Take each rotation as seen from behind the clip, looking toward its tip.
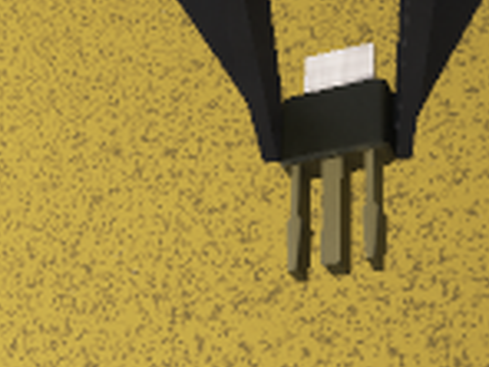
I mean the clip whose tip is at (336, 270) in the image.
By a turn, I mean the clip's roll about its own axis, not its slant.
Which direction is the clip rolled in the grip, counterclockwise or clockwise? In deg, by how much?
clockwise, 19°

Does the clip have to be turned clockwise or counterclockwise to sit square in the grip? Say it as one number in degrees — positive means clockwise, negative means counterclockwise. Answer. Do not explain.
-19
